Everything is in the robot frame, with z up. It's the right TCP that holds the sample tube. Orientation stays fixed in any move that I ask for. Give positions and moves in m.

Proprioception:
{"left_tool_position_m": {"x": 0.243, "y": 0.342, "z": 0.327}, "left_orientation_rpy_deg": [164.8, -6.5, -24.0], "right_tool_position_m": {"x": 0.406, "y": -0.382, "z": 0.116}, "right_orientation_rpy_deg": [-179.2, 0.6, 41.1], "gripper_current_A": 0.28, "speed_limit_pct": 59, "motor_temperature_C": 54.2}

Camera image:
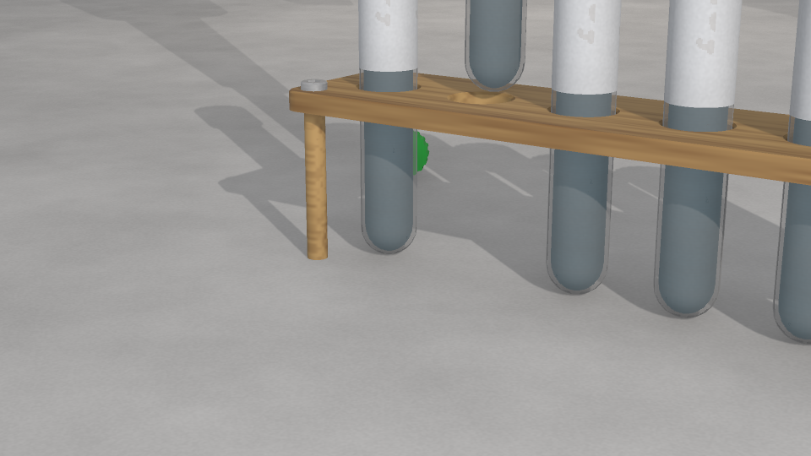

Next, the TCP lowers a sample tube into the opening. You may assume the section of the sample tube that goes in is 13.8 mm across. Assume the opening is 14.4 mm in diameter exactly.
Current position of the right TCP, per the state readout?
{"x": 0.406, "y": -0.382, "z": 0.116}

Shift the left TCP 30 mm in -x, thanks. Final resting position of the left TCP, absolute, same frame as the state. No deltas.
{"x": 0.213, "y": 0.342, "z": 0.327}
